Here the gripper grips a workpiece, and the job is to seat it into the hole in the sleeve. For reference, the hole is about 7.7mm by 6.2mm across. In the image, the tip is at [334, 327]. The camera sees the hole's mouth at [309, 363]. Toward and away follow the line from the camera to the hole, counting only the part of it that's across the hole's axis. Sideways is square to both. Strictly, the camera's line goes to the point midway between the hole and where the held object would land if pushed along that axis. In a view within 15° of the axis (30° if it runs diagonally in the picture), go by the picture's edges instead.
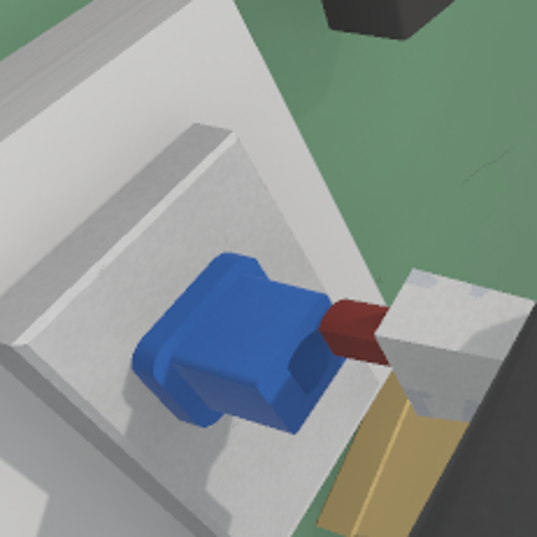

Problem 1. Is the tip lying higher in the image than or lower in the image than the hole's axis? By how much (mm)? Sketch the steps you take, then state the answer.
Tip at [334, 327], hole at [309, 363]
Gap along the axis ≈ 0.3 mm
Pushed straight in, it lands at [332, 327]
Its miss has a component of 41.0 px toward the top of the picture
Scale that way ≈ 9.44 px/mm
Offset = 41.0 / 9.44 = 4.3 mm
Answer: higher, 4.3 mm
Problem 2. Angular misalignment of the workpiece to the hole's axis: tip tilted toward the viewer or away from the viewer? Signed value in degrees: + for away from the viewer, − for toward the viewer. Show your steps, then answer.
Tip at [334, 327]
20 mm back along its center line: [485, 357]
If it were straight, that would be at [480, 366]
The difference has a component of 2.0 px away from the viewer
At about 3.42 px/mm, that's 2.0 / 3.42 = 0.6 mm
Its back end leans asin(0.6 / 20) = 2° that way, so its tip points toward the viewer
Answer: -2
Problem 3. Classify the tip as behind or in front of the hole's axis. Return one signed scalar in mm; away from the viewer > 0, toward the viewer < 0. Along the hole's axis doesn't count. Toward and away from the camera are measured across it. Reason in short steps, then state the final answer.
Tip at [334, 327], hole at [309, 363]
Gap along the axis ≈ 0.3 mm
Pushed straight in, it lands at [332, 327]
Its miss has a component of 6.3 px away from the viewer
Scale that way ≈ 4.79 px/mm
Offset = 6.3 / 4.79 = 1.3 mm
Answer: 1.3
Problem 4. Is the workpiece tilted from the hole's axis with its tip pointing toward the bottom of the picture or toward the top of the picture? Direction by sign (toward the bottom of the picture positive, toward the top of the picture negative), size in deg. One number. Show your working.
Tip at [334, 327]
20 mm back along its center line: [485, 357]
If it were straight, that would be at [480, 366]
The difference has a component of 9.8 px toward the top of the picture
At about 9.52 px/mm, that's 9.8 / 9.52 = 1.0 mm
Its back end leans asin(1.0 / 20) = 3° that way, so its tip points toward the bottom of the picture
Answer: 3
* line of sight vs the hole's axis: 56 deg
